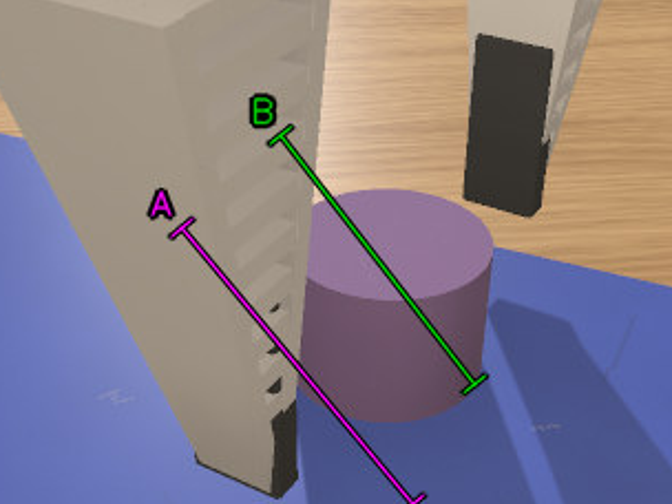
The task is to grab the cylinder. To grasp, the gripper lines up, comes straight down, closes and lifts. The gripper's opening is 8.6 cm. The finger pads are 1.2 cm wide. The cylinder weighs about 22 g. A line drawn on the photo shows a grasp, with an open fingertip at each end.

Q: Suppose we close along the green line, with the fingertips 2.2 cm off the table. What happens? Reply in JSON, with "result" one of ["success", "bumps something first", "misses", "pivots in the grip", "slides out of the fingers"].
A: {"result": "success"}
